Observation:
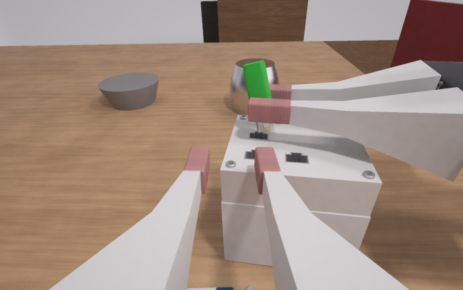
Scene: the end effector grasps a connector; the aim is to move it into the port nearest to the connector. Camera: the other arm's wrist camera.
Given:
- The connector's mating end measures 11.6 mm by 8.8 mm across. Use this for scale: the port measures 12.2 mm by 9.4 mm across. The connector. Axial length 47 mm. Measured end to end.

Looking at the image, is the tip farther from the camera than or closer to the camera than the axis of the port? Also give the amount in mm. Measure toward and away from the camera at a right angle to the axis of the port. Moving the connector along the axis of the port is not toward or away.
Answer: Farther, 1.0 mm
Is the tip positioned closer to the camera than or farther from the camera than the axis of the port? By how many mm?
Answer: Farther, 1.0 mm
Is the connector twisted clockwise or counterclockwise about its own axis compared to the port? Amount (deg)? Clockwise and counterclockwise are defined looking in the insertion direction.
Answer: Unclear from this view: somewhere between 17 degrees clockwise and 11 degrees counterclockwise. A closer look or another angle would help.
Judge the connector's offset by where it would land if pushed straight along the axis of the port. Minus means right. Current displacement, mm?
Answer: -5.5 mm
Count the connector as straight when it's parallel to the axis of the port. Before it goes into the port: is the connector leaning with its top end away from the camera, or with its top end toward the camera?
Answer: away
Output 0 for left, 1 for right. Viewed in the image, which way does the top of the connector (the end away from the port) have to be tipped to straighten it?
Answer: 1
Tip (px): x=266, y=130
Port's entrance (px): x=258, y=135
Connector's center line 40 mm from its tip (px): x=255, y=73
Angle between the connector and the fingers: 104 degrees
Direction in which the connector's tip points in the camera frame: [0.23, 0.92, 0.33]
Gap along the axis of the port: 4.1 mm
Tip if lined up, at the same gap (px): x=258, y=130
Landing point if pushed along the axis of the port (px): x=266, y=135
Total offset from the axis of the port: 5.6 mm
